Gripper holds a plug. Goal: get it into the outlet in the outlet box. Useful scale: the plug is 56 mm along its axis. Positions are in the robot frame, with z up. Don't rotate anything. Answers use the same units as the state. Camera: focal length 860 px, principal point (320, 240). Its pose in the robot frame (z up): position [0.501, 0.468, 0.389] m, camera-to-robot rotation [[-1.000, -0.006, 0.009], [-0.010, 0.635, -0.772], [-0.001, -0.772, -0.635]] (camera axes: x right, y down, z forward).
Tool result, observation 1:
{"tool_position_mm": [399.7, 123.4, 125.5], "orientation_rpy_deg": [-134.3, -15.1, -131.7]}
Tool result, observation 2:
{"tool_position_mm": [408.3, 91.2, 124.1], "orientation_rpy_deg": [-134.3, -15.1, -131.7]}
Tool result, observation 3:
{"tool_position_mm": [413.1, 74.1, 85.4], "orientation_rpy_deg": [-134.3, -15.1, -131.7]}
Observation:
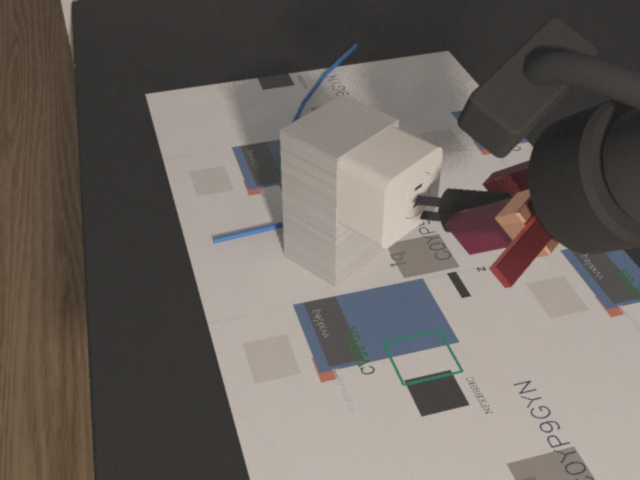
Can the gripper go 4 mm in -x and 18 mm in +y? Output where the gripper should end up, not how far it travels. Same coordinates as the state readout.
[409.1, 92.1, 85.4]

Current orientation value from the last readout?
[-134.3, -15.1, -131.7]
